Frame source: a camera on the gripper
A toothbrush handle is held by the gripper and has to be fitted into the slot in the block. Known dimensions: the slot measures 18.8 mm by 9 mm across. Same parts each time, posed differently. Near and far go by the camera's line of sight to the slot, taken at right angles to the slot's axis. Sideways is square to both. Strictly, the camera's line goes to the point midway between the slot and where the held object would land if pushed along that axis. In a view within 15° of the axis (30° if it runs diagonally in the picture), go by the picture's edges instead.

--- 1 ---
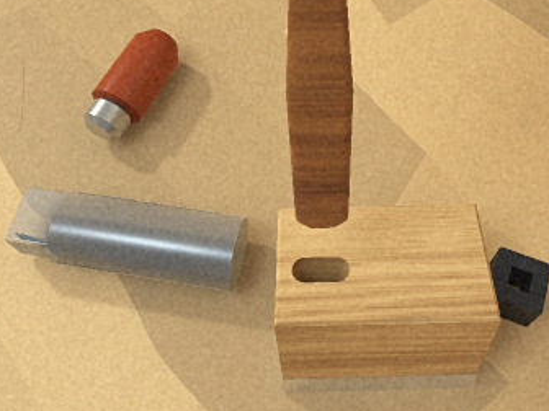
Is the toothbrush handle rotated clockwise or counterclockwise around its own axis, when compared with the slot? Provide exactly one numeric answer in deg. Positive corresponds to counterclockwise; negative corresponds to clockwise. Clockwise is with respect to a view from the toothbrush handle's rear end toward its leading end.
0.0

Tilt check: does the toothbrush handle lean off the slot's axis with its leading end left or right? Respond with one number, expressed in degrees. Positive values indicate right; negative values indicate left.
0.0

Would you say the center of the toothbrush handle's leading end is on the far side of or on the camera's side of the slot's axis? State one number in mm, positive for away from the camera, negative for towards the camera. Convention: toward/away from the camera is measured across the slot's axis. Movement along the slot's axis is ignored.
-0.5

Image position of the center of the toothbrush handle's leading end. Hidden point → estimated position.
(322, 223)

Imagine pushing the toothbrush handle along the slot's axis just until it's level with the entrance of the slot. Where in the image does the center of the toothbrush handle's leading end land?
(322, 270)

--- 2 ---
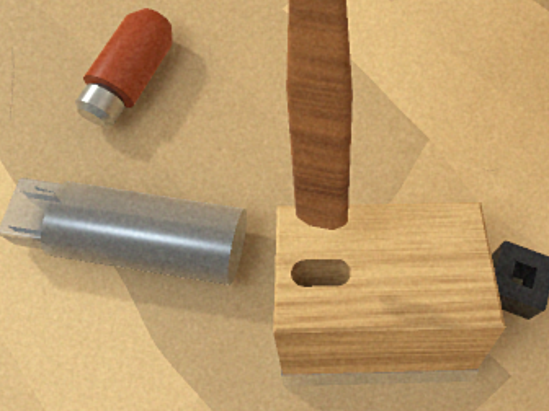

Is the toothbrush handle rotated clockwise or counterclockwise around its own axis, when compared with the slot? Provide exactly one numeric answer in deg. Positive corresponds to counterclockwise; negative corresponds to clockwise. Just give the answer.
-14.3

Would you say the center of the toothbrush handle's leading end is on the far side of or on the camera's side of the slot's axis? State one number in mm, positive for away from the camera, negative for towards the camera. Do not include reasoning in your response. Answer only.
+4.6

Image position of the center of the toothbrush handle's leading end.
(321, 223)

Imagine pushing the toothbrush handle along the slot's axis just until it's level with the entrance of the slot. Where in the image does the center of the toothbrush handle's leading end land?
(322, 258)

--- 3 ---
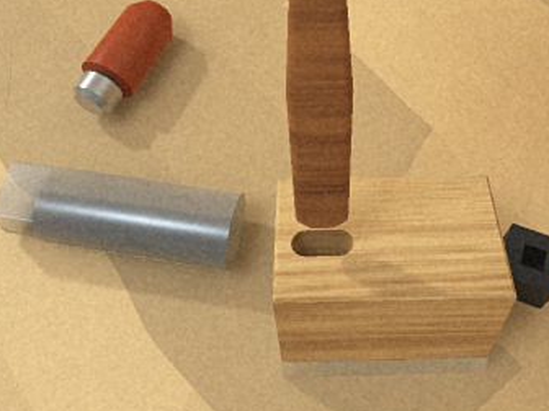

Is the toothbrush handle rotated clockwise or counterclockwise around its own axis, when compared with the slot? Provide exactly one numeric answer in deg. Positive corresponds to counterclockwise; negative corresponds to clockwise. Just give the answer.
0.0

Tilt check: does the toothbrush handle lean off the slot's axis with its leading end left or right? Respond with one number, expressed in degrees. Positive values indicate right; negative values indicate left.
0.0

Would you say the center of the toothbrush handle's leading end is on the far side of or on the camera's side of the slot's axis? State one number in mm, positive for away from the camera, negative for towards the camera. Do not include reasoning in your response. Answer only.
0.0

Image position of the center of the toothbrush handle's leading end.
(322, 223)

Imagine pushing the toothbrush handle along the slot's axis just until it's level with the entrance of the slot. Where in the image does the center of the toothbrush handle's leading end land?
(322, 242)

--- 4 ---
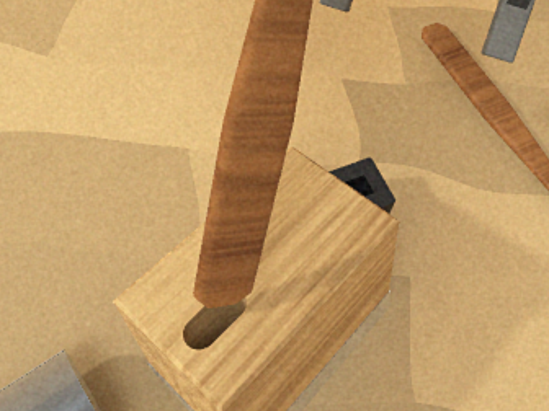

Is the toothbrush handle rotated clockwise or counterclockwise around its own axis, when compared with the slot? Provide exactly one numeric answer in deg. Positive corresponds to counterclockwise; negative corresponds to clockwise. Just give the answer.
-28.3

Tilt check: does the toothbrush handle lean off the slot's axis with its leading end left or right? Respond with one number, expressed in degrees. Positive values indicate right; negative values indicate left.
-18.7

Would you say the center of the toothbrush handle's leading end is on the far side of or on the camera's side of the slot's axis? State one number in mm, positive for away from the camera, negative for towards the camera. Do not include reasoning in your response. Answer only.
+0.4

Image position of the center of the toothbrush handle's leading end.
(221, 301)

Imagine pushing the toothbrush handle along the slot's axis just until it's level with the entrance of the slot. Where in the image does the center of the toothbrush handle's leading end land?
(224, 312)

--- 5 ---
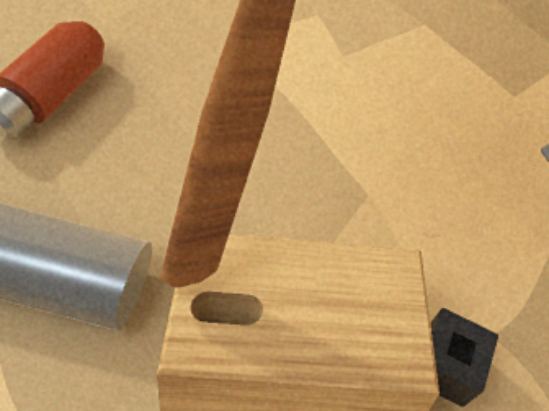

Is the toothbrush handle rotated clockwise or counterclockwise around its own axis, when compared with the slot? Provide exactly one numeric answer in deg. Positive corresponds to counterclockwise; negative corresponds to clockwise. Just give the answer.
+30.1

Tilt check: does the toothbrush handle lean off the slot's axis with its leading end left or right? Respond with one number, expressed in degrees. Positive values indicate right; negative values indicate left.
-10.5

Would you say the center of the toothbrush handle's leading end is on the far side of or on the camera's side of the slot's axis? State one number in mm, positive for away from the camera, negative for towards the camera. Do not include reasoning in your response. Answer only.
+4.2

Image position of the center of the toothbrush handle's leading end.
(187, 280)

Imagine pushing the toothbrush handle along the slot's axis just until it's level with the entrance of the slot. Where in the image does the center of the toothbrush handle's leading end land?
(187, 294)

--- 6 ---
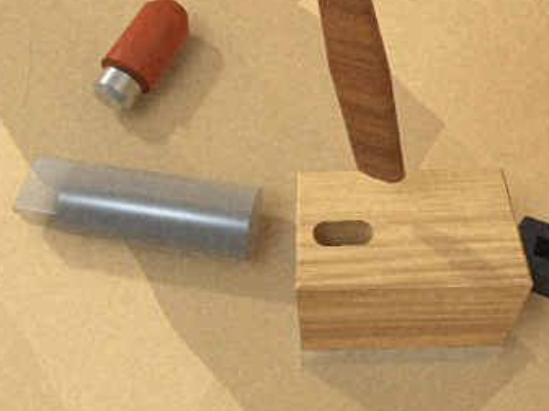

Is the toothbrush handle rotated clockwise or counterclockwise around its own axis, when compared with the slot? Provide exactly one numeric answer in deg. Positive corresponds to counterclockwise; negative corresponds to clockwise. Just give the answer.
-26.3

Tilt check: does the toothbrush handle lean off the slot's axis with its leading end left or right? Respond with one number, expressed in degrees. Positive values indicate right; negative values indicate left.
+8.5

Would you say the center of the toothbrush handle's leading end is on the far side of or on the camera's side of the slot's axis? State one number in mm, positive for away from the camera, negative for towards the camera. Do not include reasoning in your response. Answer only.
+11.1

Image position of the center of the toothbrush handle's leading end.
(381, 175)

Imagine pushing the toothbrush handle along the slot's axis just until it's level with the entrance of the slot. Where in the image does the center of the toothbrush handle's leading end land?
(378, 205)

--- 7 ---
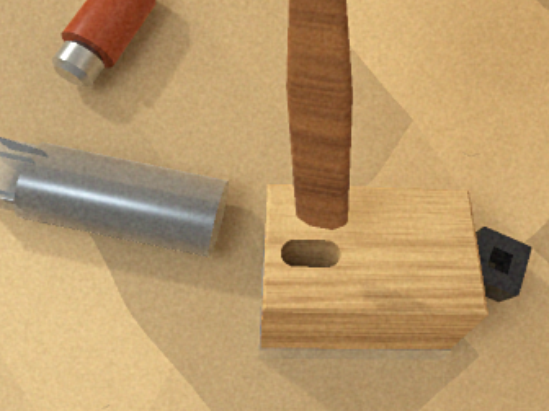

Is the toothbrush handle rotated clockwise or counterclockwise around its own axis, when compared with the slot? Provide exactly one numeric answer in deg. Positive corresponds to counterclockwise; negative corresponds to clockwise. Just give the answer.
-13.7

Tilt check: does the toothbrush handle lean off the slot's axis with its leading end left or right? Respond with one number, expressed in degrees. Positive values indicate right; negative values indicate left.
+7.4

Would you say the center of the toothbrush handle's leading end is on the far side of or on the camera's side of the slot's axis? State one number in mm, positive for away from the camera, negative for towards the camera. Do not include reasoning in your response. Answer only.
+1.4

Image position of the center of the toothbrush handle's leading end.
(322, 223)

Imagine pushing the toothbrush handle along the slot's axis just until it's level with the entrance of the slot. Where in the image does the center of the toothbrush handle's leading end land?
(315, 250)

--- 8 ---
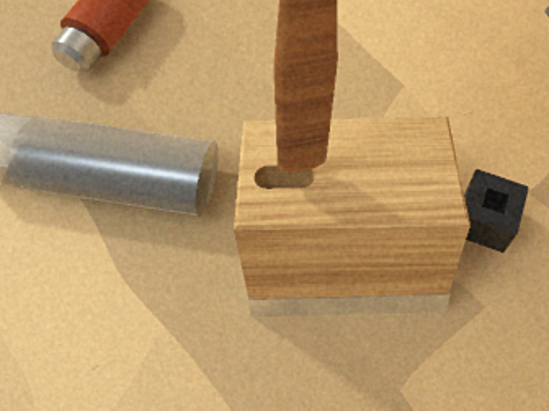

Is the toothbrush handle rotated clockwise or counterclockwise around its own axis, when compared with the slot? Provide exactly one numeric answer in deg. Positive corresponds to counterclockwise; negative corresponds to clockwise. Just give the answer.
+12.8

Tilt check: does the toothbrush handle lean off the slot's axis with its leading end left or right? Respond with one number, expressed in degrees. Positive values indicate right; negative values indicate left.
-2.1

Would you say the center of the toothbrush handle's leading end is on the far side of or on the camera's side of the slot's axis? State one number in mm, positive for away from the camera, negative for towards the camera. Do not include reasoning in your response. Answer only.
0.0

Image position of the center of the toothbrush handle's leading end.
(301, 166)

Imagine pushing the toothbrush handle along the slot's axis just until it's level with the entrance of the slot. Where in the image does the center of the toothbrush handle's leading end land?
(302, 175)
